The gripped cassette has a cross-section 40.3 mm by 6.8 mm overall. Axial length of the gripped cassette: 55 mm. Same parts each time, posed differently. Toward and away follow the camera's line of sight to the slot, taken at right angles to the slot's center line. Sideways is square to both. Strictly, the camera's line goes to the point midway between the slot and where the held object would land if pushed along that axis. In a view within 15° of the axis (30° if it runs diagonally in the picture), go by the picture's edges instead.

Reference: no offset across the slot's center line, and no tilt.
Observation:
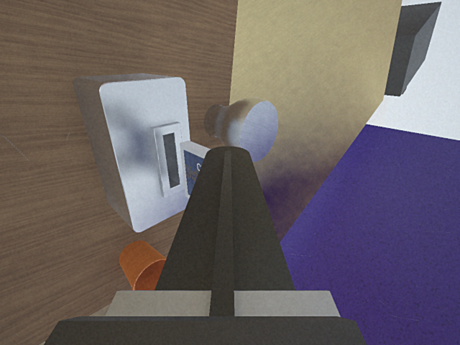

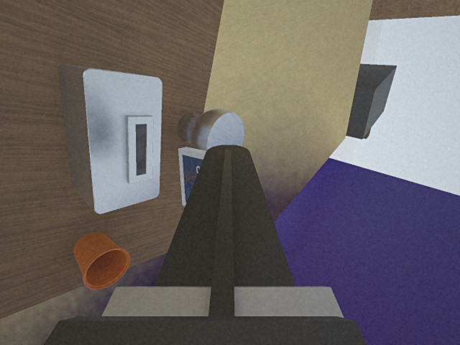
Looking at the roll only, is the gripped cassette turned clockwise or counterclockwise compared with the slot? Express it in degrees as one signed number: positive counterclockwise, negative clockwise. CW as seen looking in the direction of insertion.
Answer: 3.0
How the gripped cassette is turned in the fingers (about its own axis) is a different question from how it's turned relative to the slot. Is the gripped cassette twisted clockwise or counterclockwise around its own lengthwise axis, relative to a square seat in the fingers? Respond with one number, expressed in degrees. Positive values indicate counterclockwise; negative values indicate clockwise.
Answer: -7.1
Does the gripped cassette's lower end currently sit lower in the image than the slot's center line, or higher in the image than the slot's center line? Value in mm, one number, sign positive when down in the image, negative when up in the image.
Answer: 2
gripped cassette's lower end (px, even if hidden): (183, 176)

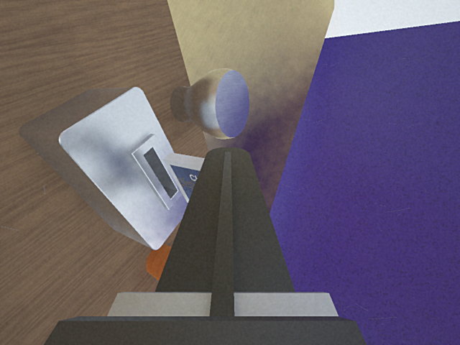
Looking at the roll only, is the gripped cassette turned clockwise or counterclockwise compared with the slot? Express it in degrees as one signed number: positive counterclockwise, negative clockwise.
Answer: 0.0
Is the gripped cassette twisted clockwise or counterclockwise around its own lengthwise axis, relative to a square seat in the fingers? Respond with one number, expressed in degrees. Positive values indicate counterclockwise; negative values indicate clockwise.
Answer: 19.0
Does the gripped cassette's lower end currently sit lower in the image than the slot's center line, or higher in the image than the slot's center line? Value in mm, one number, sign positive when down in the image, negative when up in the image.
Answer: 0
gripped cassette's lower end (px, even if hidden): (177, 178)

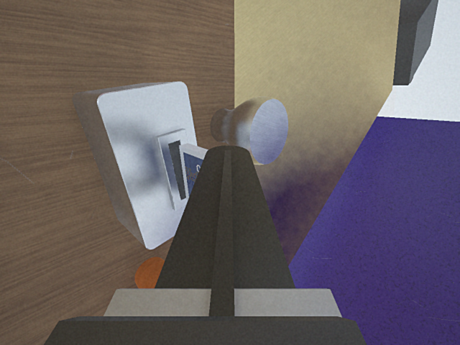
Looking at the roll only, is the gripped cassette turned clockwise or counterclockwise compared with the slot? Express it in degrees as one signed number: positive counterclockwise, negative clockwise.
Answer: -2.8
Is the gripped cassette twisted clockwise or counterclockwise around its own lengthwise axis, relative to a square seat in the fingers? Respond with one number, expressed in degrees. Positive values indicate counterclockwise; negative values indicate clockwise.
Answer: 0.0
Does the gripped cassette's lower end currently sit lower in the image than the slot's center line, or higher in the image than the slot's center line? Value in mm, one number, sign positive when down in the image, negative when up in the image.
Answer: -1
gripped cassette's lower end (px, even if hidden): (186, 171)

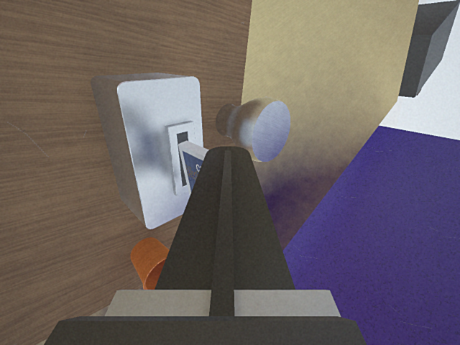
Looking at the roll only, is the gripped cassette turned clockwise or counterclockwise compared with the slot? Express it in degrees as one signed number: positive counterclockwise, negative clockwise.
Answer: 6.4
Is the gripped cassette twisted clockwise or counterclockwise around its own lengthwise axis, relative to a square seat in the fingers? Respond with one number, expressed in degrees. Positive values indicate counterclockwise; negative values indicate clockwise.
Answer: 6.4
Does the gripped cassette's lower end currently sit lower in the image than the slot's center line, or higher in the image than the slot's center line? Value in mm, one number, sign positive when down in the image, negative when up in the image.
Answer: 4
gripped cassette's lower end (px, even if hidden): (187, 168)

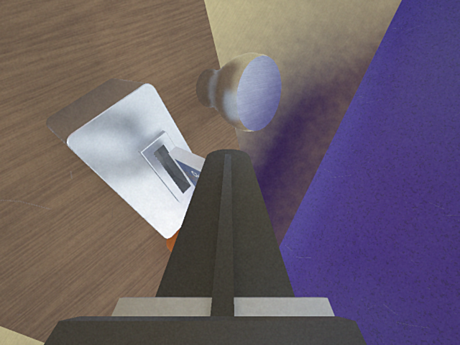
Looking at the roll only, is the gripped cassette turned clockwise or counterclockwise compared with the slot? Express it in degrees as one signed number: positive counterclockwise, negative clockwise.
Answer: 2.3
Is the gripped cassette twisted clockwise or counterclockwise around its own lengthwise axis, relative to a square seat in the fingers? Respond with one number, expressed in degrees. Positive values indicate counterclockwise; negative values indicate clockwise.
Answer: 27.5
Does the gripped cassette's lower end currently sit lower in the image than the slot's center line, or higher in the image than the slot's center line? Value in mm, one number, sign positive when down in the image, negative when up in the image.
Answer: -5
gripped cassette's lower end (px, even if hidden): (185, 169)

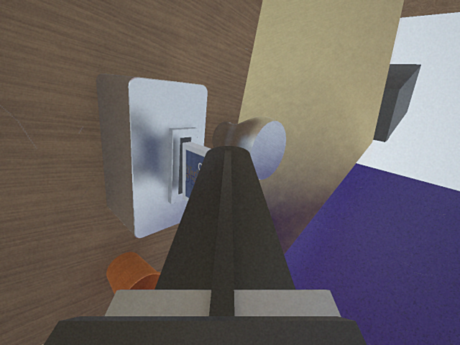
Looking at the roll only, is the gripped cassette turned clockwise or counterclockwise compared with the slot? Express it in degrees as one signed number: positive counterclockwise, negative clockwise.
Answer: 1.9
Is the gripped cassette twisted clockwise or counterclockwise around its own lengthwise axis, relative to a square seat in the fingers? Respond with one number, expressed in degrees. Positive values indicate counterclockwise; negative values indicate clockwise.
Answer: -7.6
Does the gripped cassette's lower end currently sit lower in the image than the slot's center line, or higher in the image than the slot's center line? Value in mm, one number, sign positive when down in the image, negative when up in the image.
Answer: 2
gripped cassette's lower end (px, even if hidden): (185, 170)

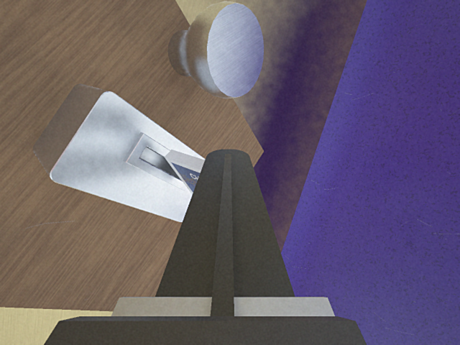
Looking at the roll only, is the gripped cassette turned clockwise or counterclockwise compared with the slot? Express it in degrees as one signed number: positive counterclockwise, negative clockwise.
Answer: -18.8
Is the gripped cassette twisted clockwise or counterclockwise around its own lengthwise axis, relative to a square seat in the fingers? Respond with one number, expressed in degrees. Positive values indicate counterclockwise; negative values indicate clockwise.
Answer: 27.0
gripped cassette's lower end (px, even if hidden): (181, 173)
